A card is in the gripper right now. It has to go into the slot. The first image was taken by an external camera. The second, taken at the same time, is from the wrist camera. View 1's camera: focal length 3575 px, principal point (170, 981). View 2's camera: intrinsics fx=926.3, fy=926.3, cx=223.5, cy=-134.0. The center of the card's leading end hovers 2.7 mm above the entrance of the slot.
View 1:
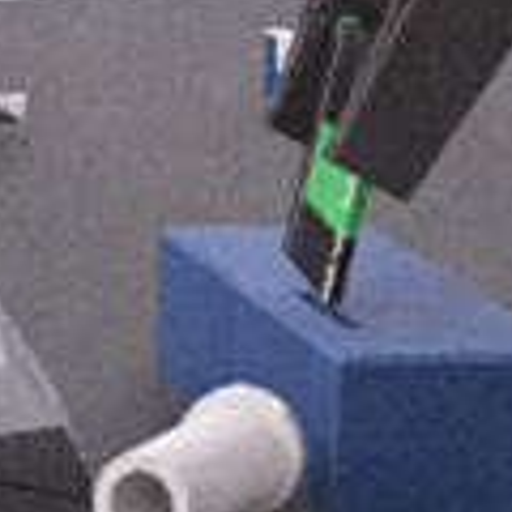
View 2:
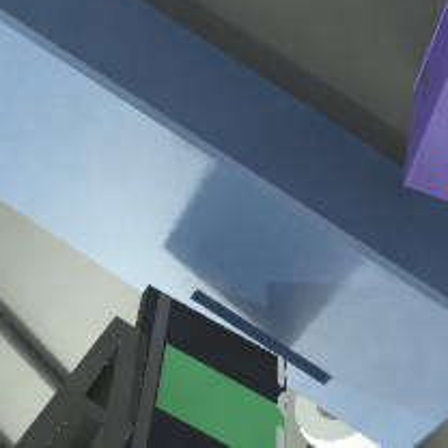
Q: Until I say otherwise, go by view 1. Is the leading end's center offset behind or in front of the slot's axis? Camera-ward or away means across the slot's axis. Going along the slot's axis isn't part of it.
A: behind

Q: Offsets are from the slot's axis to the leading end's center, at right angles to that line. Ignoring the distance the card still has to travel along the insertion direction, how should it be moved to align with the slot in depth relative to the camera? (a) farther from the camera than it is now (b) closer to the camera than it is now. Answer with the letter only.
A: b

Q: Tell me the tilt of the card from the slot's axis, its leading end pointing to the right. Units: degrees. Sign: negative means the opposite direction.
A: -11

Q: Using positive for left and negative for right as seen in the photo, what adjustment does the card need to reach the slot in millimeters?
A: -2.4 mm

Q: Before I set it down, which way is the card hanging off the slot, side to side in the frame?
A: Left

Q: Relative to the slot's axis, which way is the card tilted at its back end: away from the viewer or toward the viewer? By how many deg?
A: 3 degrees toward

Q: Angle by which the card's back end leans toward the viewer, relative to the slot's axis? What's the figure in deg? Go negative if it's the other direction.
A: 3
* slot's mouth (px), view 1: (327, 310)
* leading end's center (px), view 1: (310, 278)
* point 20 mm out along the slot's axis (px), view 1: (334, 153)
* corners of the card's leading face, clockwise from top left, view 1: (281, 252), (296, 254), (340, 306), (325, 304)
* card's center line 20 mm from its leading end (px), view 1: (347, 129)
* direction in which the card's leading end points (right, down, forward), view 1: [-0.22, 0.88, 0.41]
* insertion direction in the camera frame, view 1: [-0.03, 0.93, 0.37]
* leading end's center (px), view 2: (214, 326)
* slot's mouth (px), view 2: (261, 337)
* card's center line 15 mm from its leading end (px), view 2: (205, 411)
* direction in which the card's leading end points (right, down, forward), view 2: [0.07, -0.29, 0.96]
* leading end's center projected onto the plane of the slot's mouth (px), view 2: (219, 311)
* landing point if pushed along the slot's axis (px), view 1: (309, 299)

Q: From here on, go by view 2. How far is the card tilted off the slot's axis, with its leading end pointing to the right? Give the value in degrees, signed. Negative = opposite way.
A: -9

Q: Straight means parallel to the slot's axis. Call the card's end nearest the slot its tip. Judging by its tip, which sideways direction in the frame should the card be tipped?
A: Right
